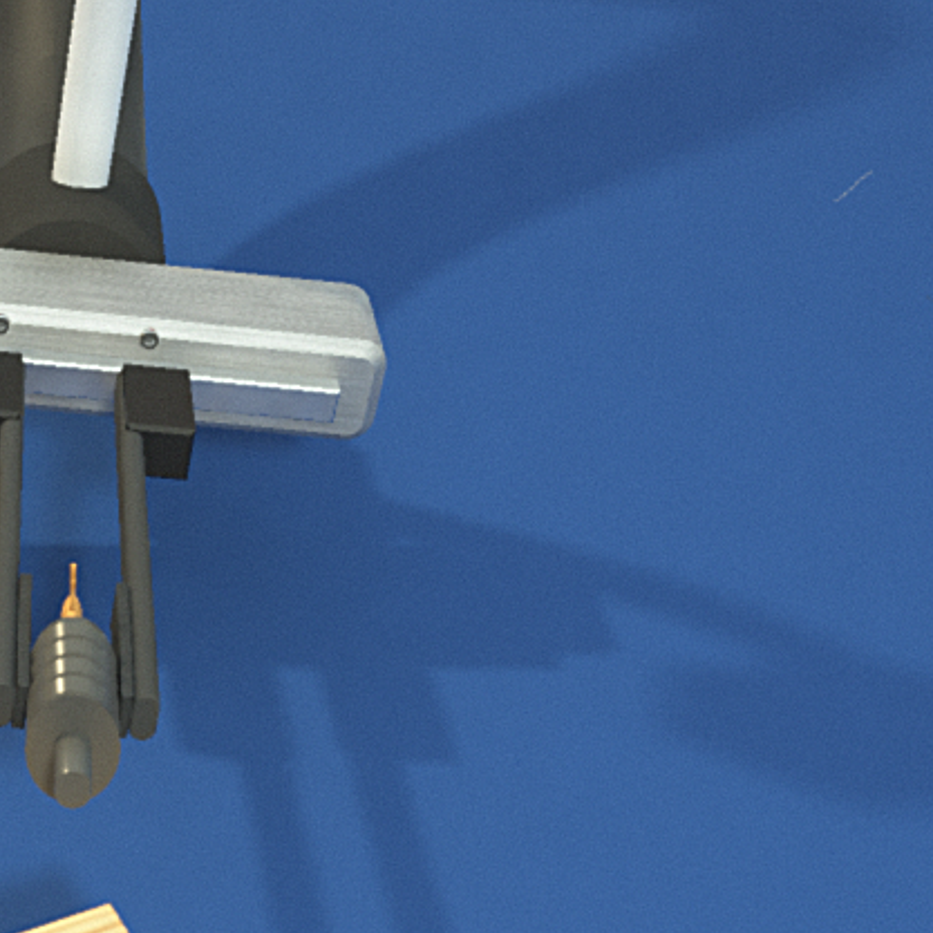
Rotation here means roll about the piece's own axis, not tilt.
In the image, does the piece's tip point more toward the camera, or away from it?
toward
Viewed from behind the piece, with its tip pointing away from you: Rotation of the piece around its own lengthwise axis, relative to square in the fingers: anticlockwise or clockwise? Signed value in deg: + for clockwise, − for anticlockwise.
5.6
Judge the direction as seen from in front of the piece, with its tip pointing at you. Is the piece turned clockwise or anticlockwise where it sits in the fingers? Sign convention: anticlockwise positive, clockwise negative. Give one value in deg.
5.6
